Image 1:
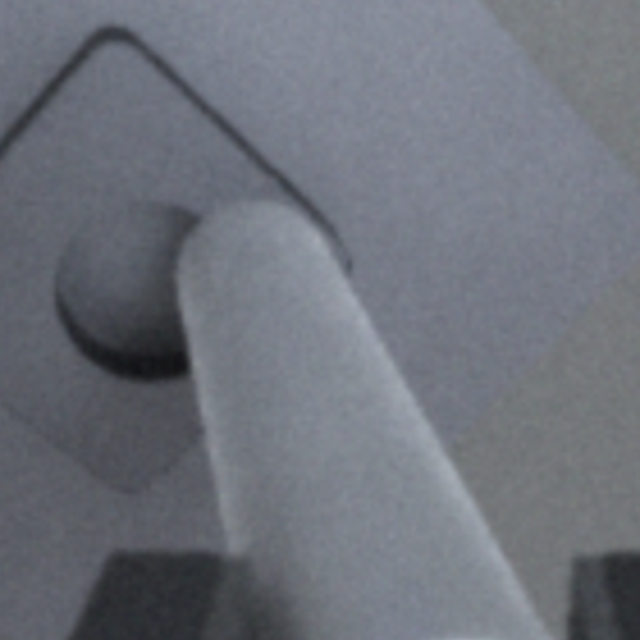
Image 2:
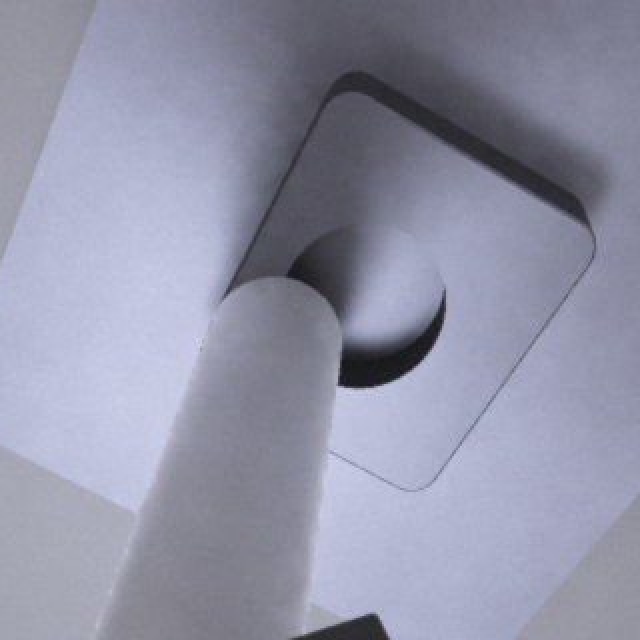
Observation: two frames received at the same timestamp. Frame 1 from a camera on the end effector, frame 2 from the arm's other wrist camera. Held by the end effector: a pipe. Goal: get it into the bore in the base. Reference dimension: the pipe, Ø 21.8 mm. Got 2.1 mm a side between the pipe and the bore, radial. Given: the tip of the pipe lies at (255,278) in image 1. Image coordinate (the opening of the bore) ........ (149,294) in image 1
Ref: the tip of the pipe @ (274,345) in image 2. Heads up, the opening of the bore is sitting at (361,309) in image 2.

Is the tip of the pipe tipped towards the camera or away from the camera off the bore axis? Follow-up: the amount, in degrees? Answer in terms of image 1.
0 deg
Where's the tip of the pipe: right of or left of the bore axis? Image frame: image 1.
right
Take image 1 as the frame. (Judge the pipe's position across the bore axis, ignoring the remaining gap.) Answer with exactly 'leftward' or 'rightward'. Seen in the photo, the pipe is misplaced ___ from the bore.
rightward
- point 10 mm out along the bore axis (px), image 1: (152,316)
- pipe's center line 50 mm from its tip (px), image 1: (302,406)
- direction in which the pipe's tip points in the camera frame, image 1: [-0.20, -0.47, 0.86]
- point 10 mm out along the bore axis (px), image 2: (359,332)
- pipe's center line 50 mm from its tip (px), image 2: (238,490)
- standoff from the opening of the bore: 0.1 mm
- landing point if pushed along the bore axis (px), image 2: (274,345)
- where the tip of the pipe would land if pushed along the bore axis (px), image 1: (255,278)
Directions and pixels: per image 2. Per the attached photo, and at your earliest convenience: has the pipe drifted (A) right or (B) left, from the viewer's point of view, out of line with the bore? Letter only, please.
B
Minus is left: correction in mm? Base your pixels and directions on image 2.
12.7 mm
